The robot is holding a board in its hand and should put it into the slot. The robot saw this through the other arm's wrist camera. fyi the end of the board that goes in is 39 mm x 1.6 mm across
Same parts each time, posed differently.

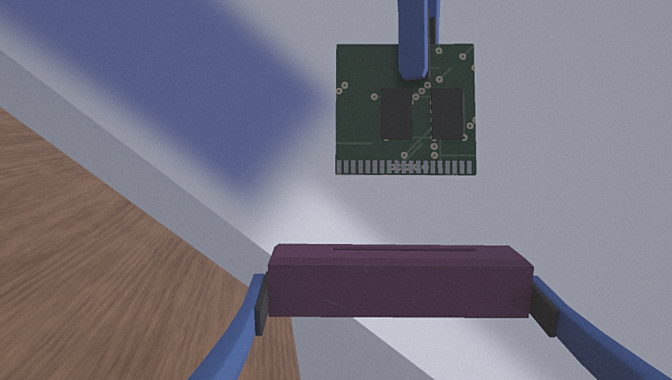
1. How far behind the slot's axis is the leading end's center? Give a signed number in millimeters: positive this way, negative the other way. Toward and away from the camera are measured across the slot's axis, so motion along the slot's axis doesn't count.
4
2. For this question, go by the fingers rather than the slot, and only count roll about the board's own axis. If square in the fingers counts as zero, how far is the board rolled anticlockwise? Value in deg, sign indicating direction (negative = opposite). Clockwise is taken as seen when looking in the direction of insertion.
27
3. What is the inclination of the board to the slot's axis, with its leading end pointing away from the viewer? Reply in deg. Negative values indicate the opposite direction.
-16
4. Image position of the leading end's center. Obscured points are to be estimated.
(405, 175)
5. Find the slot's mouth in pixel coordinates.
(403, 249)
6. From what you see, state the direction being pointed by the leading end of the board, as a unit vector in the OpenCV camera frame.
[-0.01, 1.00, -0.09]

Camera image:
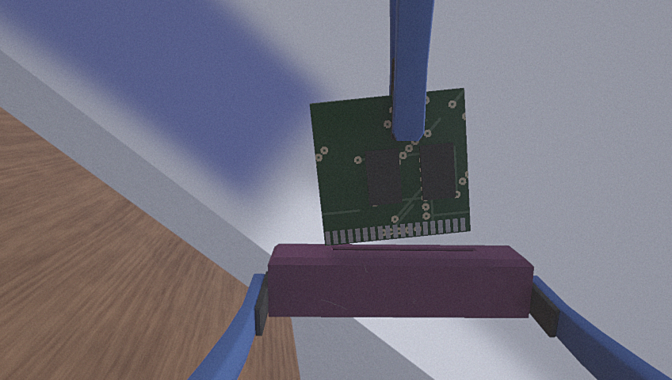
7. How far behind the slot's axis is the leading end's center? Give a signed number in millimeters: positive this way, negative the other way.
-4
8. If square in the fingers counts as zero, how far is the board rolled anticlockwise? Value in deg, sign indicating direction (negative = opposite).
0
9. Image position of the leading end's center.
(397, 238)
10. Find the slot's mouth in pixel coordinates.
(403, 249)
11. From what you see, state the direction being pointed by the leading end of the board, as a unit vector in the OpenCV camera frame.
[0.10, 0.98, 0.19]

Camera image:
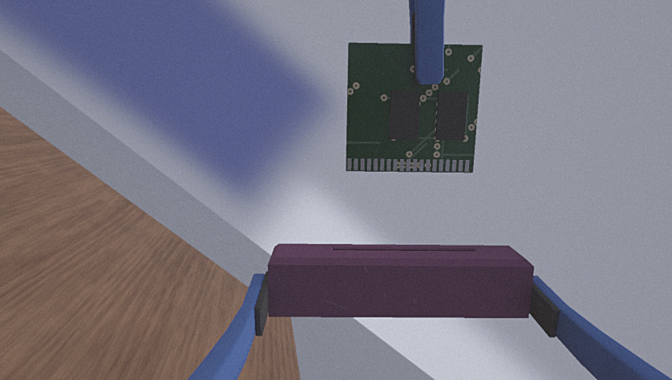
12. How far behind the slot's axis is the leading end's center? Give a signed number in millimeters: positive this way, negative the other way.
17
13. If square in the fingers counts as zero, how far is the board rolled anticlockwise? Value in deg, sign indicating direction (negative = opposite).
0
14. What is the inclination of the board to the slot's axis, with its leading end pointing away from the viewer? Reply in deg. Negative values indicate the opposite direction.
0
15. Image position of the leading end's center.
(409, 171)
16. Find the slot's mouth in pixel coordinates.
(403, 249)
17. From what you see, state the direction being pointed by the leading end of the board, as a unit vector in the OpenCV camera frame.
[-0.02, 0.98, 0.20]

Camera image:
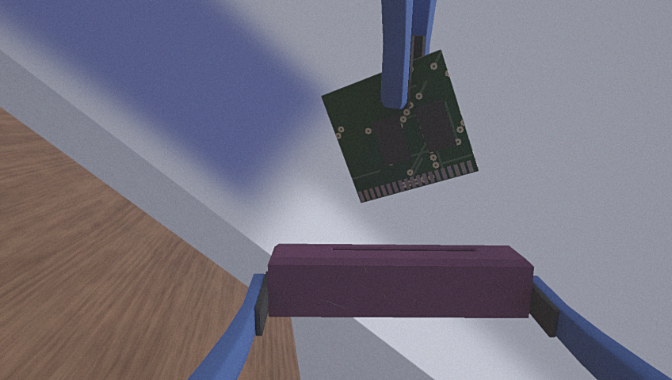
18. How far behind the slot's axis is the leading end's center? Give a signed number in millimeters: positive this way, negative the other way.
22
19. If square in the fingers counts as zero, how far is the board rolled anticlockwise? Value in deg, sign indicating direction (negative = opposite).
22
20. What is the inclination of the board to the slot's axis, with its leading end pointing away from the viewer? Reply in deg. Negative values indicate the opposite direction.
5
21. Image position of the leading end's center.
(417, 187)
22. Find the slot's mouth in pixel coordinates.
(403, 249)
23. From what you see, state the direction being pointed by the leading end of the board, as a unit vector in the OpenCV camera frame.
[0.35, 0.92, 0.19]
